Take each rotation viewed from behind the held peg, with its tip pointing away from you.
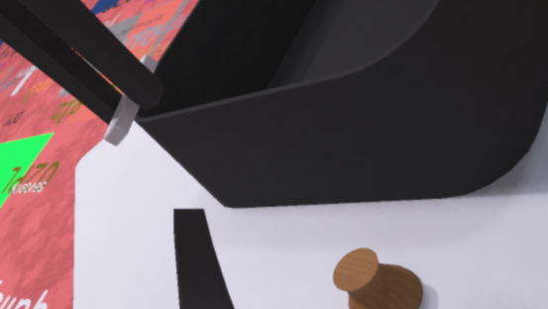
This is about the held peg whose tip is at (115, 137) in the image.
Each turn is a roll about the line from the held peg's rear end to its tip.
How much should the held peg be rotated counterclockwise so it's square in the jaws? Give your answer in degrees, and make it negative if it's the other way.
18
